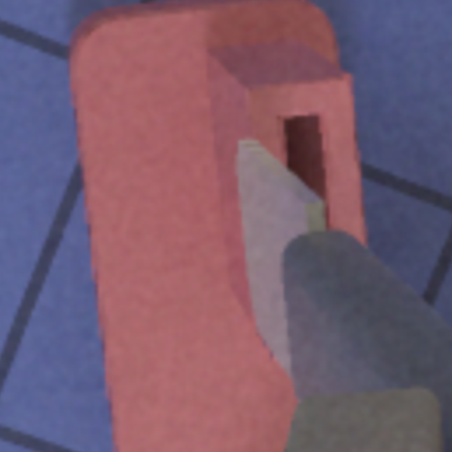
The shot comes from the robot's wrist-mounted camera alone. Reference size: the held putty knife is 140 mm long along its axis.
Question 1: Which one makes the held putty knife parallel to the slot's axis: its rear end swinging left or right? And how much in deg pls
1 degree left
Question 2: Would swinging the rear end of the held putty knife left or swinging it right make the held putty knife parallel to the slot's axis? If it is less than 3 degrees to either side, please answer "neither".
neither
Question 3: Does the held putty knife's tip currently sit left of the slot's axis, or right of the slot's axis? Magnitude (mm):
8.1 mm left
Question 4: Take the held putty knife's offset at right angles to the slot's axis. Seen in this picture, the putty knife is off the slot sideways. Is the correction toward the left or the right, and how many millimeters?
Toward the right, 8.1 mm
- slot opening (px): (312, 220)
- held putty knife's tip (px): (246, 224)
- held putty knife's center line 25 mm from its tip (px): (278, 262)
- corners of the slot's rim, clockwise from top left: (283, 118), (320, 114), (340, 319), (304, 324)
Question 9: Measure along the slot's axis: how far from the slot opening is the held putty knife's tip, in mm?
Hard to tell when looking along the axis: probably 0 to 22 mm. A look from the side would settle it.
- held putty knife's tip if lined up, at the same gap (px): (312, 220)
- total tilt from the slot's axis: 1 degree
